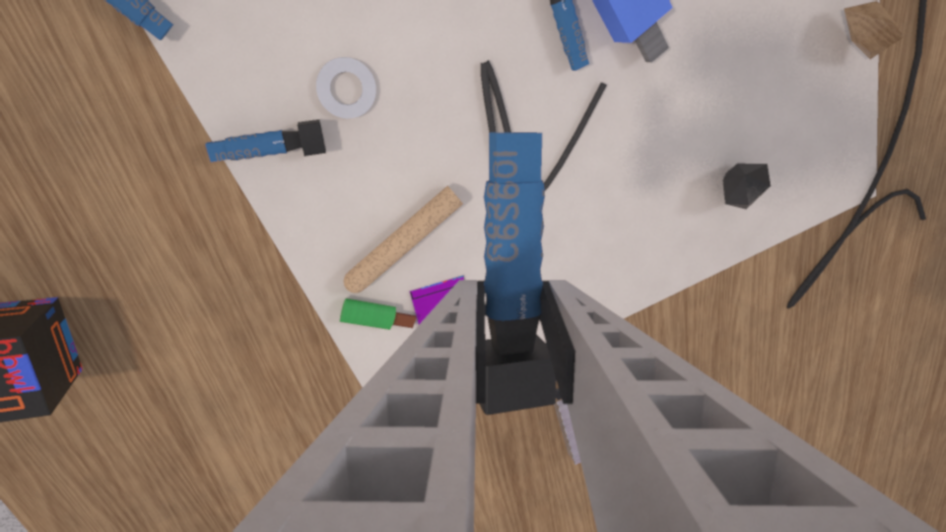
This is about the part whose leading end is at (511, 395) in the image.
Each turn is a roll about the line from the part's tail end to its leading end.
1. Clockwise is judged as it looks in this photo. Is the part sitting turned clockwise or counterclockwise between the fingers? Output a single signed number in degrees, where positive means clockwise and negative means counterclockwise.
-16

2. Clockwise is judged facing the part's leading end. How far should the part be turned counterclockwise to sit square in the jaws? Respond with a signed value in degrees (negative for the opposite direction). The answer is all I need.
+16

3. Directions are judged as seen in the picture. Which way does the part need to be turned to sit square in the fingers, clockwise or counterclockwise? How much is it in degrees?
16° clockwise
